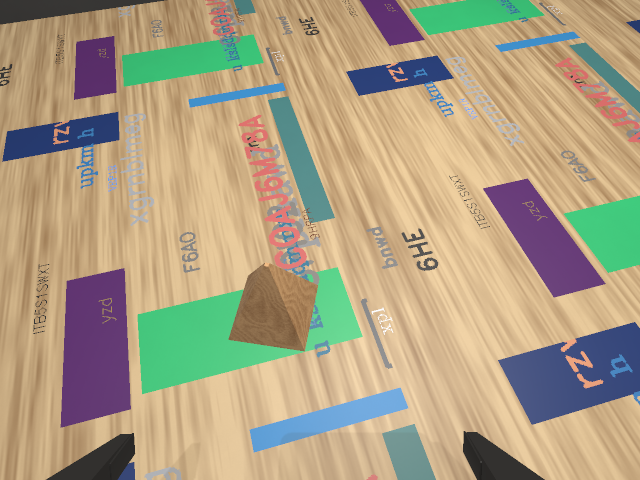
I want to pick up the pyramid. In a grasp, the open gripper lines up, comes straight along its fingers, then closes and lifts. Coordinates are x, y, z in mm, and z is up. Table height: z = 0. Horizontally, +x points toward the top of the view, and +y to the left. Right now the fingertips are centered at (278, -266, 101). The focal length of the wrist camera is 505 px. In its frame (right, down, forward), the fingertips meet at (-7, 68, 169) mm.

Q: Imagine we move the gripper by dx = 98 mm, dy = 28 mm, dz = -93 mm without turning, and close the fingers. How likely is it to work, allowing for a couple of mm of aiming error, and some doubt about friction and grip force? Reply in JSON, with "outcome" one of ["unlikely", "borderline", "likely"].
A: {"outcome": "borderline"}
